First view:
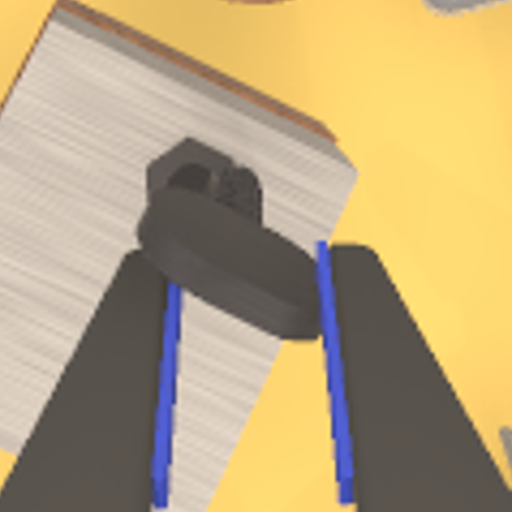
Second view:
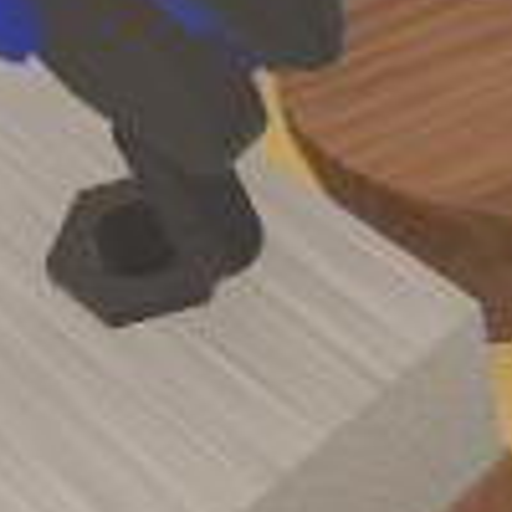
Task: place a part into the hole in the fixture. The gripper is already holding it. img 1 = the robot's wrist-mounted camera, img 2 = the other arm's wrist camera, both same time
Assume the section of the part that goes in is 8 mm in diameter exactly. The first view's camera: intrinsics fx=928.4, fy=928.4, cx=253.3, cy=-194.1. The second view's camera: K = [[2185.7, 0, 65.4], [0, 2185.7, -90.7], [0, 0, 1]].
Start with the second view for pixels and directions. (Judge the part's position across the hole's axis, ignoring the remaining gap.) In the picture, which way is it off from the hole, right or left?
right
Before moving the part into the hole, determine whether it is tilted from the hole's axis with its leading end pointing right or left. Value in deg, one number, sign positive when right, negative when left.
9.0
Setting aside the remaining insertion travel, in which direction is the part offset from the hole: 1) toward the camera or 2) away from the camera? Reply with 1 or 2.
1
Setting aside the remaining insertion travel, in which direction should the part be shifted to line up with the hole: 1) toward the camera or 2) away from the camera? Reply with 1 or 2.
2
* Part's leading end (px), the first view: (238, 188)
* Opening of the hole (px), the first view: (192, 191)
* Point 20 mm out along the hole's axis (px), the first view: (203, 232)
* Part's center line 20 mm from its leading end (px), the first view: (237, 239)
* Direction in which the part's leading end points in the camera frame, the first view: [-0.01, 0.03, 1.00]
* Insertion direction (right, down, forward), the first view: [-0.15, 0.10, 0.98]
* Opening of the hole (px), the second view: (140, 238)
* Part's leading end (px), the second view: (222, 245)
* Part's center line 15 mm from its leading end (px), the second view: (163, 132)
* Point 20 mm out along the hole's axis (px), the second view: (92, 76)
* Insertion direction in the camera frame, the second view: [0.22, 0.75, 0.62]
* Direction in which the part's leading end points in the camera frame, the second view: [0.37, 0.71, 0.61]
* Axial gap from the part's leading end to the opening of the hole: 1 mm
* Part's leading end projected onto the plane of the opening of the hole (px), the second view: (224, 250)
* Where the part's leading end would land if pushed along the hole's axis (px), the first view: (237, 186)
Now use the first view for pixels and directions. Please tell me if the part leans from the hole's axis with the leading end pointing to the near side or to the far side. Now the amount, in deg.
1.5° to the near side
